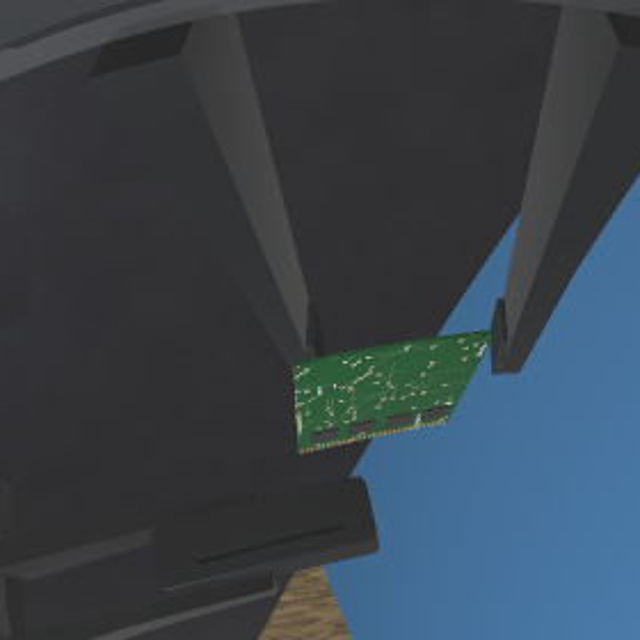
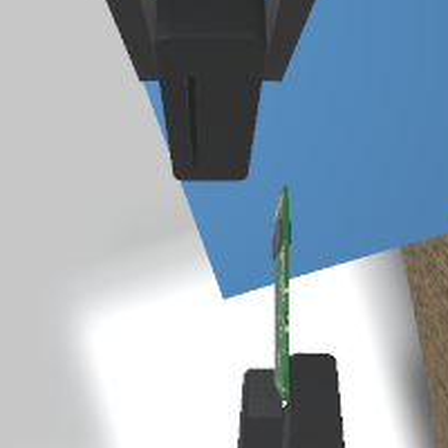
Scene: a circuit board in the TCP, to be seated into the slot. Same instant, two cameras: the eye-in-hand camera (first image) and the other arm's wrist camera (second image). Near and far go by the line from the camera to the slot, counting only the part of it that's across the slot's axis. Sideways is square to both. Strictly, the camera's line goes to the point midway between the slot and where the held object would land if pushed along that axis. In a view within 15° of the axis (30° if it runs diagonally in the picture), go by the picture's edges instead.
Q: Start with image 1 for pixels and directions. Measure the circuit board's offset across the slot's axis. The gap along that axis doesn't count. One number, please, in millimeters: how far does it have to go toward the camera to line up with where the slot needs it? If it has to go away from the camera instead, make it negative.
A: +17 mm
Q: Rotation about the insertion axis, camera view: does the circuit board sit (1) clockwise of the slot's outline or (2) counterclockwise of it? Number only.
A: 2
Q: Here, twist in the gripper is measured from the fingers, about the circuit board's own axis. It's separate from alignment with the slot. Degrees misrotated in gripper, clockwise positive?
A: -14°
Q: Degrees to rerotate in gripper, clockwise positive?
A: +14°
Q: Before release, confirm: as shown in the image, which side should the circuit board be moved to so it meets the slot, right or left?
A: Left
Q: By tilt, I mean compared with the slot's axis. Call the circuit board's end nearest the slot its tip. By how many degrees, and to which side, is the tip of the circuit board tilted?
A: 8° to the left
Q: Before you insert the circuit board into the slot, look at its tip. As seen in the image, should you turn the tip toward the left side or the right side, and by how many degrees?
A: The right side, 8 degrees
